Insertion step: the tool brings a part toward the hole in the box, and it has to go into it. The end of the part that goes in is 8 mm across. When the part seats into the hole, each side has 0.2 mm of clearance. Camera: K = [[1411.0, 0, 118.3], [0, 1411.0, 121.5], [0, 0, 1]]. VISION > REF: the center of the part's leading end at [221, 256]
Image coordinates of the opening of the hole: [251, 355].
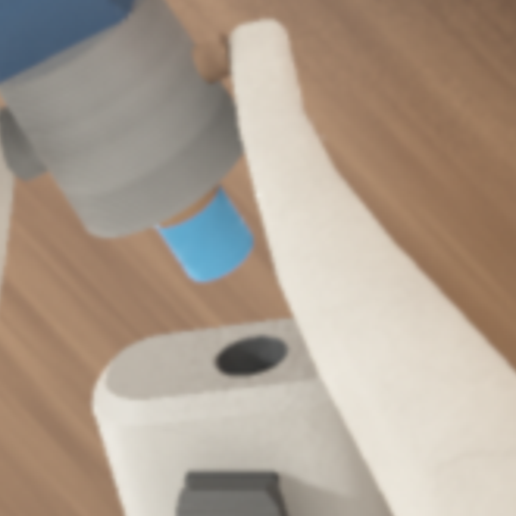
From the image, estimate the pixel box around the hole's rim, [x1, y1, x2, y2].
[215, 336, 286, 375]

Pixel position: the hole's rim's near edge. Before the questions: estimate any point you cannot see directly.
[255, 374]

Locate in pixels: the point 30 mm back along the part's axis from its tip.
[71, 30]

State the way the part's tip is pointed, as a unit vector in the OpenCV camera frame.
[0.52, 0.78, 0.35]

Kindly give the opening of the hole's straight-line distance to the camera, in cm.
16.8 cm

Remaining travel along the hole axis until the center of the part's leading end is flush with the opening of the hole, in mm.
18.1 mm

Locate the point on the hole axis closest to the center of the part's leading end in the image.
[216, 219]

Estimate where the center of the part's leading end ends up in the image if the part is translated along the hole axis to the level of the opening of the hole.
[258, 399]

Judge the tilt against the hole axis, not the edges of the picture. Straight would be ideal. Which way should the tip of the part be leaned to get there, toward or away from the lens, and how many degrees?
Toward the lens, 3°

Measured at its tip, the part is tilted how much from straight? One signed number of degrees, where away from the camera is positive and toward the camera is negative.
+3°

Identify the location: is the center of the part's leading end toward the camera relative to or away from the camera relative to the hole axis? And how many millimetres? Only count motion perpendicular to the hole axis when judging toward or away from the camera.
toward, 9.6 mm

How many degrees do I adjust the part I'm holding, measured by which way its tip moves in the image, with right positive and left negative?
-17°

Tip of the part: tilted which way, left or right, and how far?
17° to the right
